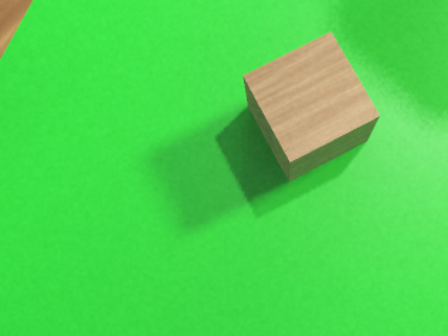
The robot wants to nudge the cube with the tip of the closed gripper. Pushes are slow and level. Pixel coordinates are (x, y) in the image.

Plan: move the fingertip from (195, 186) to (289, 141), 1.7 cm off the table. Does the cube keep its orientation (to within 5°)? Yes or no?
No
